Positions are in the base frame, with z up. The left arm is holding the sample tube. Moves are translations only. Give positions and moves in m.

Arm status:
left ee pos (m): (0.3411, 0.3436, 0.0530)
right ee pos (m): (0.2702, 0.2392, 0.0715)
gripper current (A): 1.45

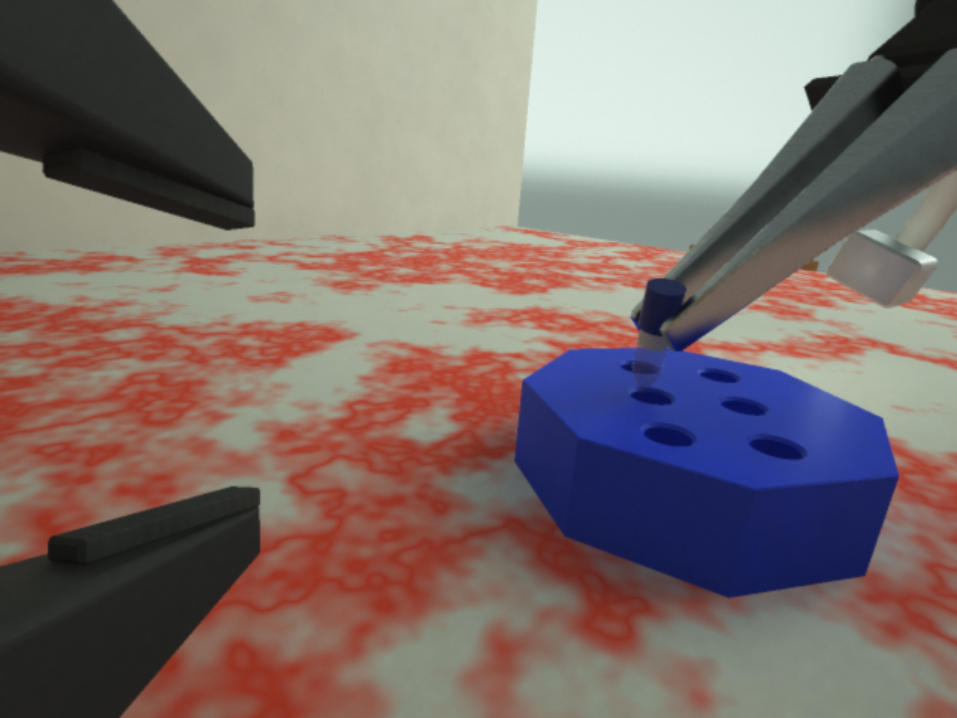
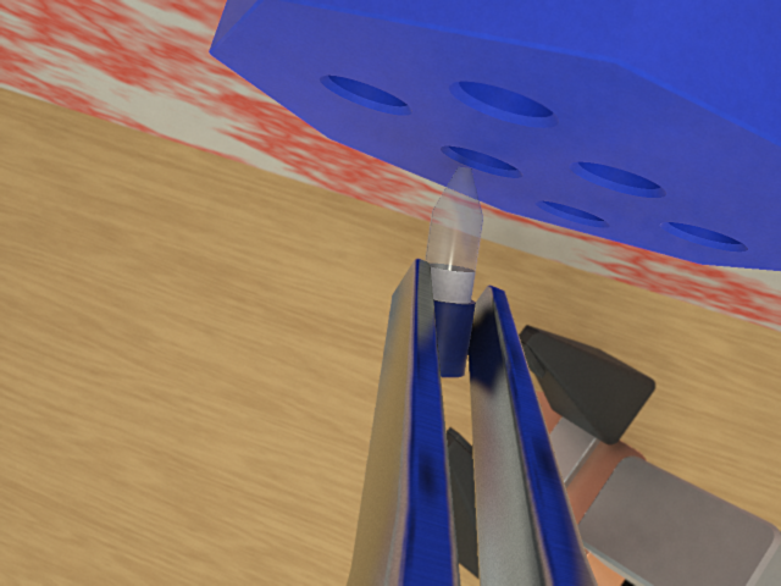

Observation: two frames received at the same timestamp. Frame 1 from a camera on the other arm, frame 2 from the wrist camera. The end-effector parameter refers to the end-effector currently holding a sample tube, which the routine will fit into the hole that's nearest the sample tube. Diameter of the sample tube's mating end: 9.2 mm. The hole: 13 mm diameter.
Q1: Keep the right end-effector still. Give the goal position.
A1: (0.2702, 0.2392, 0.0715)

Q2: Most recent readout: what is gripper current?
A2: 1.45 A
